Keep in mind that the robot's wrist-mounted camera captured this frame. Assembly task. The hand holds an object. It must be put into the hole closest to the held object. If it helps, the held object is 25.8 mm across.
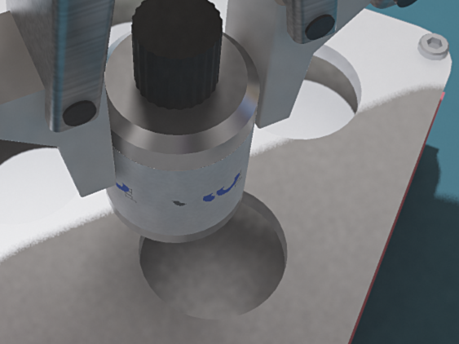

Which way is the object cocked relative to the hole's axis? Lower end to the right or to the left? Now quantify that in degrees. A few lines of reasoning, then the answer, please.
Lower end at [174, 184]
30 mm back along its center line: [176, 89]
If it were straight, that would be at [171, 85]
The difference has a component of 4.5 px to the right
At about 6.39 px/mm, that's 4.5 / 6.39 = 0.7 mm
Its upper end leans asin(0.7 / 30) = 1° that way, so its lower end points to the left
Answer: Left, 1 degree
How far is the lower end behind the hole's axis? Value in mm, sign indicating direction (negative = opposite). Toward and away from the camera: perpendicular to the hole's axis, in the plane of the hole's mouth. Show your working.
Lower end at [174, 184], hole at [212, 248]
Gap along the axis ≈ 12.6 mm
Pushed straight in, it lands at [175, 216]
Its miss has a component of 30.6 px away from the viewer
Scale that way ≈ 4.54 px/mm
Offset = 30.6 / 4.54 = 6.7 mm
Answer: 6.7
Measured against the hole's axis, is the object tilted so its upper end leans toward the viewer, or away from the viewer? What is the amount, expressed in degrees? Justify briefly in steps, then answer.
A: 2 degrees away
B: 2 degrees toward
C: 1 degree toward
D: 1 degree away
Lower end at [174, 184]
30 mm back along its center line: [176, 89]
If it were straight, that would be at [171, 85]
The difference has a component of 4.0 px toward the viewer
At about 5.04 px/mm, that's 4.0 / 5.04 = 0.8 mm
Its upper end leans asin(0.8 / 30) = 2° that way, so its lower end points away from the viewer
Answer: B
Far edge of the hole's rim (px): [212, 184]
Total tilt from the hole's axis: 2 degrees
